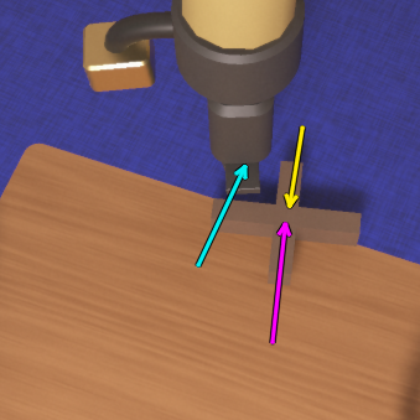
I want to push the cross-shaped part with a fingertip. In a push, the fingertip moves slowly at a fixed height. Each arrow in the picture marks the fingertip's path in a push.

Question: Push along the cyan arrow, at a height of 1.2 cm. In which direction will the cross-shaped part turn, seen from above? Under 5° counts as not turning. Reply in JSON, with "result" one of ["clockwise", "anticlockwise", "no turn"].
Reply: {"result": "clockwise"}
